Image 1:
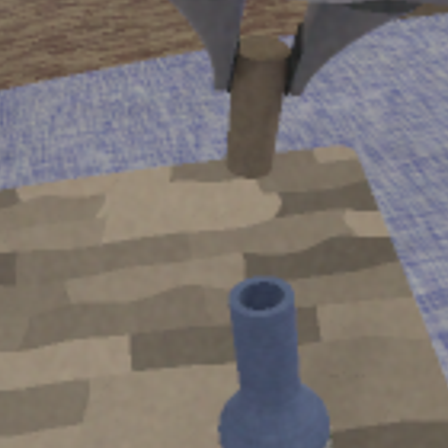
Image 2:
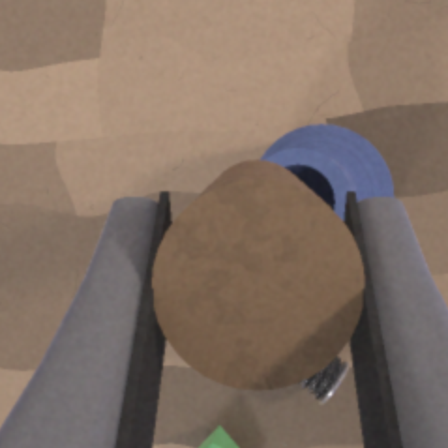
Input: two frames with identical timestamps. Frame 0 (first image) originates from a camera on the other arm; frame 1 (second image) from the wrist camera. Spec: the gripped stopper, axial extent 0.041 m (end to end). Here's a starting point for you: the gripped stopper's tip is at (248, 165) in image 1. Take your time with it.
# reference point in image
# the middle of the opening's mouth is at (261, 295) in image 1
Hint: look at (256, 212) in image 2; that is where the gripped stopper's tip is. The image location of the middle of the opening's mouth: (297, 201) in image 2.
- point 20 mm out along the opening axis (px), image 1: (256, 247)
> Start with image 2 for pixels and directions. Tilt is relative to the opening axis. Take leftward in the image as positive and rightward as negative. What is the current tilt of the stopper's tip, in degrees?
10°
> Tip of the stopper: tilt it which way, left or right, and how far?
10° to the right
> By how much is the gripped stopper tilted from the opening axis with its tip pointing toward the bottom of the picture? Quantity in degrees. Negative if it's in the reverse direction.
-5
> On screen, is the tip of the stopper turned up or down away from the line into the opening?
up
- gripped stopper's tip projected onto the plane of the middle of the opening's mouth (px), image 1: (261, 295)
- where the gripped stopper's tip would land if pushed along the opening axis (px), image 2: (298, 201)
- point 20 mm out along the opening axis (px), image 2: (285, 204)
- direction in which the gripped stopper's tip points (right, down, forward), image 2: [-0.01, -0.05, 1.00]
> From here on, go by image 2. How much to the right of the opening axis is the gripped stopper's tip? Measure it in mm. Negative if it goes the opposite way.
0.0
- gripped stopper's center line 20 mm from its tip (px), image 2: (257, 237)
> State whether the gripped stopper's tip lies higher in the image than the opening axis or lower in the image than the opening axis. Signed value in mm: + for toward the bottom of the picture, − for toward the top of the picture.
+0.1
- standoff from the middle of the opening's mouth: 51.0 mm
